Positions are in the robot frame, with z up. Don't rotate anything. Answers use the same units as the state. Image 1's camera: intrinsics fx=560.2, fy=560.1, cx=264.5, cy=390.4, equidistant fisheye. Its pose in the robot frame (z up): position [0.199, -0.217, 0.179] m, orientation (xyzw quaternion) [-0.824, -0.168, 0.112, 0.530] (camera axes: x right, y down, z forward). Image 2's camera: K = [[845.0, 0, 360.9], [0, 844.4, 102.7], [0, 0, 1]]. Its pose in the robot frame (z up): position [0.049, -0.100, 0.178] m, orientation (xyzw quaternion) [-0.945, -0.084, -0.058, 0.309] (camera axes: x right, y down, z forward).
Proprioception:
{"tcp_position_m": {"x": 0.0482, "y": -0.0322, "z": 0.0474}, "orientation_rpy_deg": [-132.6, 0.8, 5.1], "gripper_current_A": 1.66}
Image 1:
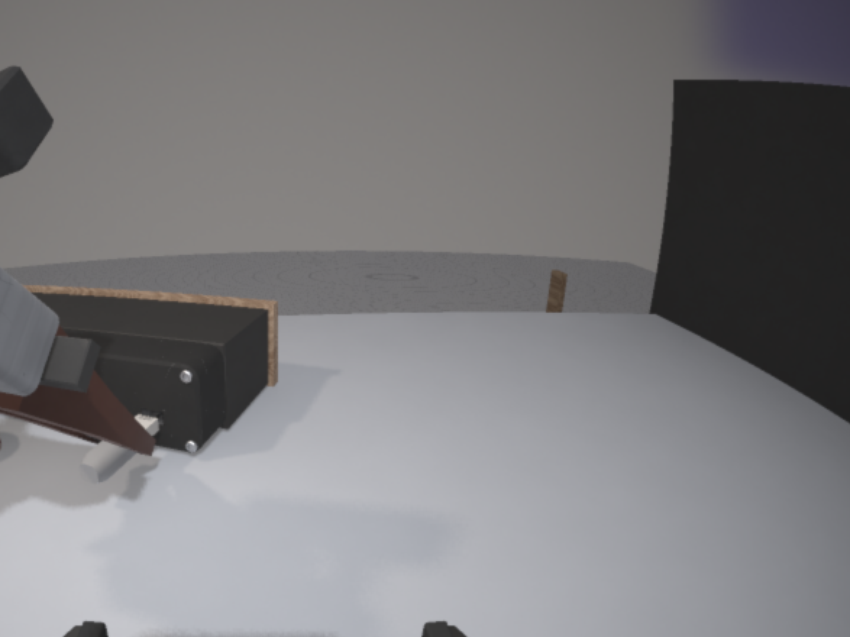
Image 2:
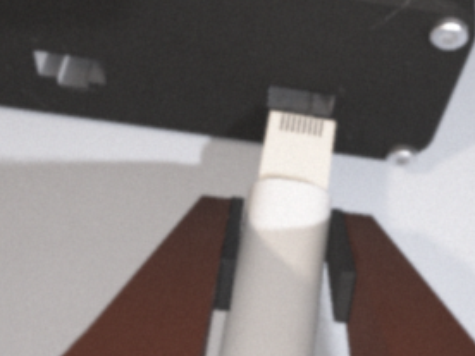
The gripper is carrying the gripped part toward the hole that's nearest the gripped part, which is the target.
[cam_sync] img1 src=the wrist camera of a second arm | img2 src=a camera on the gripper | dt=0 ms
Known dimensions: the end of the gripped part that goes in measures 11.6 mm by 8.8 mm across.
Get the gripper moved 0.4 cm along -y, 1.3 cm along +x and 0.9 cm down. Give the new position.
{"x": 0.0612, "y": -0.0362, "z": 0.0384}
